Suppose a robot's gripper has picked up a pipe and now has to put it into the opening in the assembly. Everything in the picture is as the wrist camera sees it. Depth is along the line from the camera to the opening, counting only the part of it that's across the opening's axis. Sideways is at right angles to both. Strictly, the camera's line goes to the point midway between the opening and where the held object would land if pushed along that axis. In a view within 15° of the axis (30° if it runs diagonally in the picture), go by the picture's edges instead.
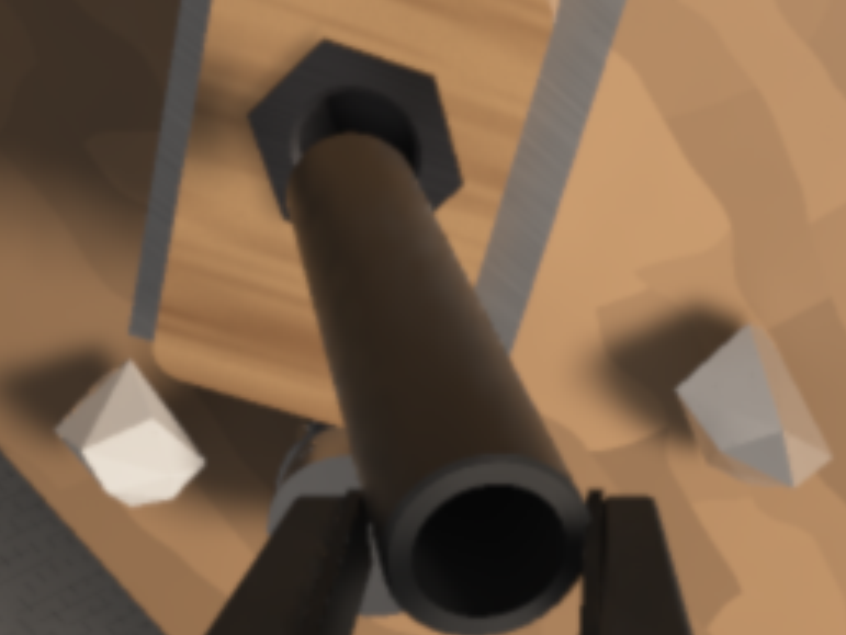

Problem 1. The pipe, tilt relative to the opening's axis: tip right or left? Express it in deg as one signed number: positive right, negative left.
-14
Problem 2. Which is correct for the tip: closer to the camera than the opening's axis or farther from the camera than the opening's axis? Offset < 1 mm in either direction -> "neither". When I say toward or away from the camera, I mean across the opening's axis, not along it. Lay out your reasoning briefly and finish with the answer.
Tip at (353, 198), opening at (356, 151)
Gap along the axis ≈ 30.5 mm
Pushed straight in, it lands at (384, 135)
Its miss has a component of 28.3 px closer to the camera
Scale that way ≈ 5.72 px/mm
Offset = 28.3 / 5.72 = 4.9 mm
=> Closer
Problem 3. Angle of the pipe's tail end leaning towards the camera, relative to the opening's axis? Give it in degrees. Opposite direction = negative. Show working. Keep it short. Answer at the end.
Tip at (353, 198)
50 mm back along its center line: (404, 330)
If it were straight, that would be at (279, 345)
The difference has a component of 63.1 px closer to the camera
At about 7.57 px/mm, that's 63.1 / 7.57 = 8.3 mm
Its tail end leans asin(8.3 / 50) = 10° that way, so its tip points farther from the camera
=> 10
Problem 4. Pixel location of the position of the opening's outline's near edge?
(381, 102)
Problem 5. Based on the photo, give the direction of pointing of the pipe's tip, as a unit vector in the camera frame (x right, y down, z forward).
[-0.29, -0.50, 0.81]
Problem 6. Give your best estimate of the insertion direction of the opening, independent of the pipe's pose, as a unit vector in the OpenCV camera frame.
[0.00, -0.54, 0.84]
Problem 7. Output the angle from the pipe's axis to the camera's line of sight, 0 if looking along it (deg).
19°
